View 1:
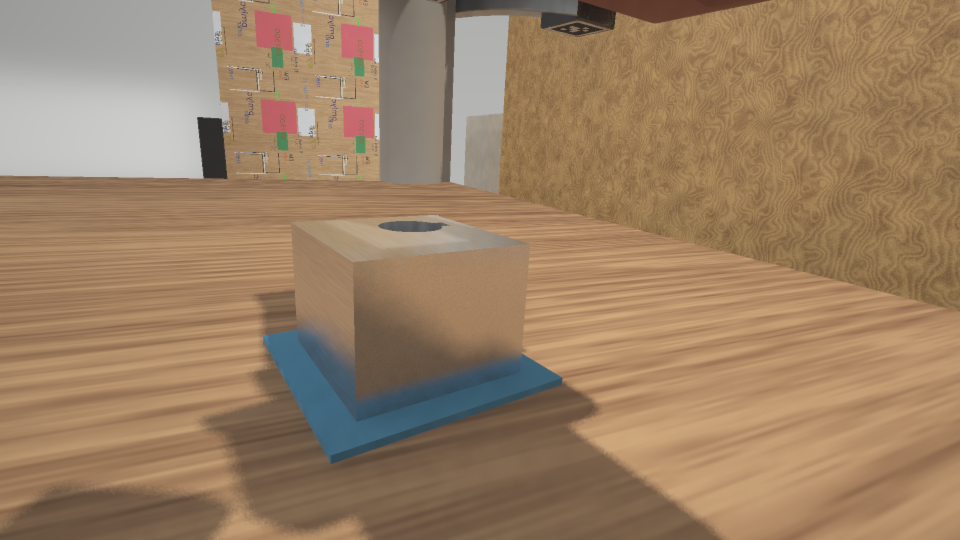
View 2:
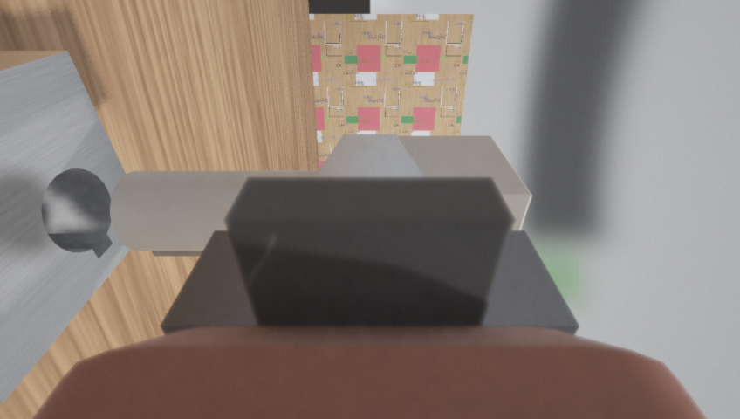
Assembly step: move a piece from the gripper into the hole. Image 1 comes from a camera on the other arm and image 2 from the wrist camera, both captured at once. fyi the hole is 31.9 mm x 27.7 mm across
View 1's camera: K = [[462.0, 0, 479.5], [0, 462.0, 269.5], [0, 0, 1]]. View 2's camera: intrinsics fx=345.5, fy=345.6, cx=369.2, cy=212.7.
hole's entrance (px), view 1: [410, 226]
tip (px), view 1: [411, 181]
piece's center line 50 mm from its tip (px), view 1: [412, 53]
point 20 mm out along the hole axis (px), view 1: [411, 179]
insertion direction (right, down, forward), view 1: [-0.05, 0.96, 0.26]
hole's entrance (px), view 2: [81, 210]
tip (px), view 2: [139, 210]
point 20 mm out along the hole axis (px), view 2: [141, 210]
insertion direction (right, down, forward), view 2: [-1.00, 0.00, 0.00]
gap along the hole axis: 19.4 mm
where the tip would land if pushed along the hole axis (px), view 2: [81, 210]
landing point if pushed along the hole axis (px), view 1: [410, 226]
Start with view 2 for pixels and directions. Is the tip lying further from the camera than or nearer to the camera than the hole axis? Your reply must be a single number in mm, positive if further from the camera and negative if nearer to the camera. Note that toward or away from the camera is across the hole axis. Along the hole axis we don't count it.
0.0
